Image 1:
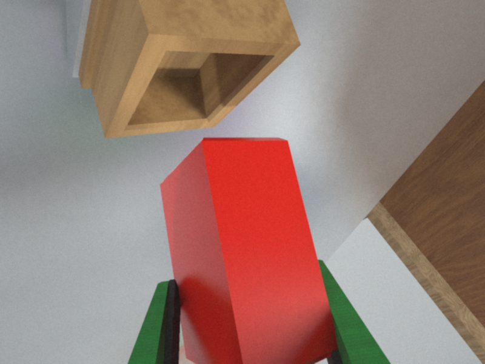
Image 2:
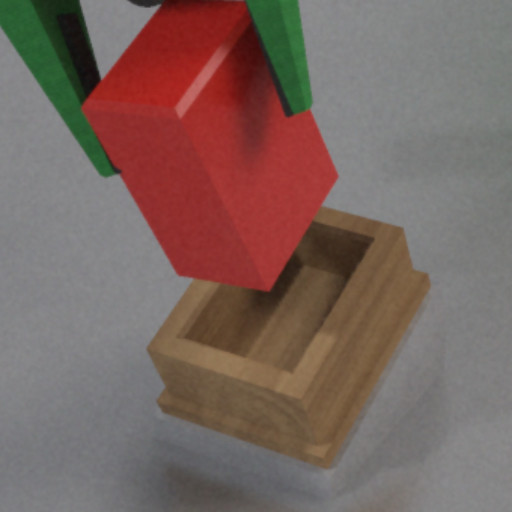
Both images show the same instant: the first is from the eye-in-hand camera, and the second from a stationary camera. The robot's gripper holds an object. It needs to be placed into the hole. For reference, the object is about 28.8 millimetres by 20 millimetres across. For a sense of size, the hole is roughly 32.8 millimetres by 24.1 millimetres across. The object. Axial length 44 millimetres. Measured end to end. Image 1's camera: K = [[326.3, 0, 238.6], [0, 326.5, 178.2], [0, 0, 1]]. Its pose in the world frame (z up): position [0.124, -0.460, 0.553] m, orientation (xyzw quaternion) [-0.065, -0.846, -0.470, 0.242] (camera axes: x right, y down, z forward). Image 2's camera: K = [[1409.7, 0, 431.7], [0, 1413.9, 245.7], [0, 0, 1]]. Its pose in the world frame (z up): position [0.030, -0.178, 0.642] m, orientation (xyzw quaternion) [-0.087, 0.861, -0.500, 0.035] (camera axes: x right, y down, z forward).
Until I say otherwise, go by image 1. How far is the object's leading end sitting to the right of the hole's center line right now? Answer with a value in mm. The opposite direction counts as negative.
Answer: 0.9
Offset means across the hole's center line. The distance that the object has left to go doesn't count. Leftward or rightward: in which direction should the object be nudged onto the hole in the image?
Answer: Leftward
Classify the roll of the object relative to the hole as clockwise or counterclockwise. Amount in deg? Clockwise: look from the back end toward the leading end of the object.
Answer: counterclockwise, 2°
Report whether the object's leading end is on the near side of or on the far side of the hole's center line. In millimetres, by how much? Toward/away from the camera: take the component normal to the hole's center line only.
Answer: near side, 0.1 mm
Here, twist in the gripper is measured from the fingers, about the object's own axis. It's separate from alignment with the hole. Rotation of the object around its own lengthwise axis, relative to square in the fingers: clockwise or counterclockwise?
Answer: clockwise
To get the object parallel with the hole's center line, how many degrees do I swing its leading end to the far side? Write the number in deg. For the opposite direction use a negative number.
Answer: -4
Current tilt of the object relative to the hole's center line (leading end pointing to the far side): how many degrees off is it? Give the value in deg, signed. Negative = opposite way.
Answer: 4
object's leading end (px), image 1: (217, 159)
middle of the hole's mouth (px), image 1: (192, 96)
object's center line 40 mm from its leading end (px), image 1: (252, 340)
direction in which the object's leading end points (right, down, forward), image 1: [-0.20, -0.95, 0.22]
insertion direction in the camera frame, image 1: [-0.31, -0.94, 0.14]
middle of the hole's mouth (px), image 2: (277, 286)
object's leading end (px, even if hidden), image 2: (261, 229)
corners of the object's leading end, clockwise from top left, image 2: (255, 174), (332, 184), (268, 289), (188, 276)
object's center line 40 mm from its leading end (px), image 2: (179, 65)
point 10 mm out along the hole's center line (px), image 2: (265, 254)
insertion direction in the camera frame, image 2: [0.14, 0.64, 0.76]
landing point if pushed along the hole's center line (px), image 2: (281, 285)
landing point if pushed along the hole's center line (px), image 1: (196, 95)
